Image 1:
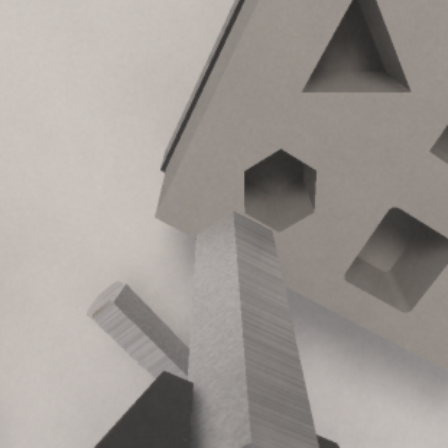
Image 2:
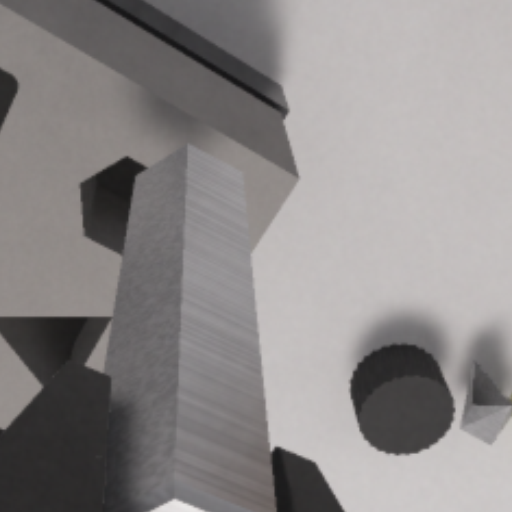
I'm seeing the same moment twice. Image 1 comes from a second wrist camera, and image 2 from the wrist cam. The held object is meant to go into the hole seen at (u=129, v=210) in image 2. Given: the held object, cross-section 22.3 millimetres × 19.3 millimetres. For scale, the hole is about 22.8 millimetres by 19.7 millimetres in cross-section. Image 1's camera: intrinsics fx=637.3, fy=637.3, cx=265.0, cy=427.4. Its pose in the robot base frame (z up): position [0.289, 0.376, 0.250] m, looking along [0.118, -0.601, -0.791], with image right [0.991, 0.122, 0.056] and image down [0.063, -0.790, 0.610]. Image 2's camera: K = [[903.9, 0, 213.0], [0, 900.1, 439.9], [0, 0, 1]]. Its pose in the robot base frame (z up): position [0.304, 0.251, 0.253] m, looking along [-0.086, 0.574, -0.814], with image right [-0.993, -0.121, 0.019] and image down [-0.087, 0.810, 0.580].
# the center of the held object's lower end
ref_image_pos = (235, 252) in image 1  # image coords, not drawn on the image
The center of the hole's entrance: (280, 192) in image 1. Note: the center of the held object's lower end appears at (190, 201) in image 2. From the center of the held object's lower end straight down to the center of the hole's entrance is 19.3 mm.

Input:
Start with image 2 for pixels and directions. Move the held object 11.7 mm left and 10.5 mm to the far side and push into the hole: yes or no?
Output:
Yes. It's already straight, so go ahead.
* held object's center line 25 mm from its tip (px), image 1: (238, 292)
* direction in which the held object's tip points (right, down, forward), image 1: [-0.07, -0.59, 0.80]
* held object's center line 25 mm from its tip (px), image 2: (189, 259)
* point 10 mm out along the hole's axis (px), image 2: (126, 228)
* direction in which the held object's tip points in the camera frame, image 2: [-0.01, -0.60, 0.80]
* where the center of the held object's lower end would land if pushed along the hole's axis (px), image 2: (190, 166)
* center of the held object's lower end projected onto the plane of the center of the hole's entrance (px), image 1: (234, 225)
